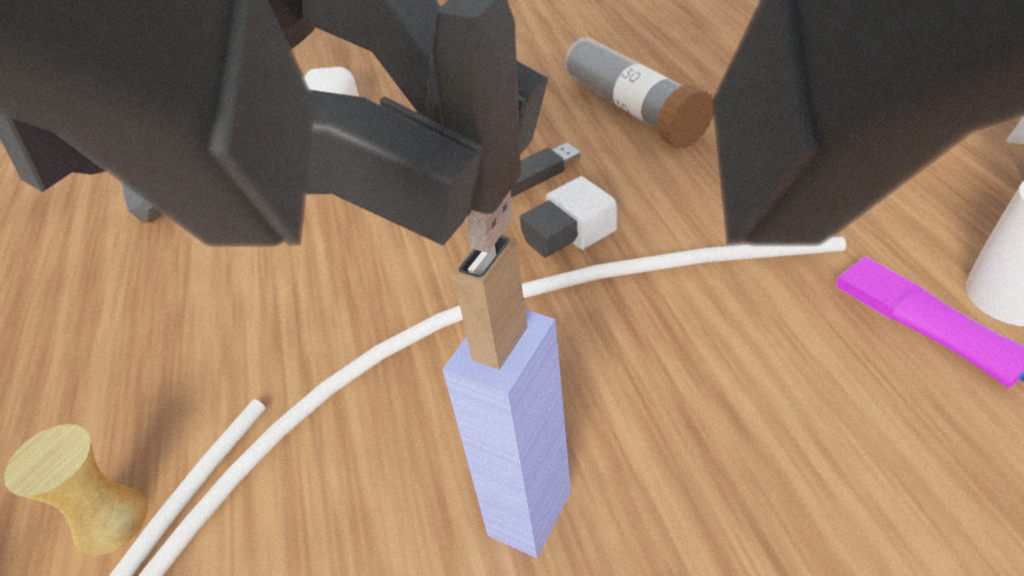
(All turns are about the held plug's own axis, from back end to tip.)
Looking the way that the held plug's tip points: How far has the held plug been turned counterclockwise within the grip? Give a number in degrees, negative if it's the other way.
+3
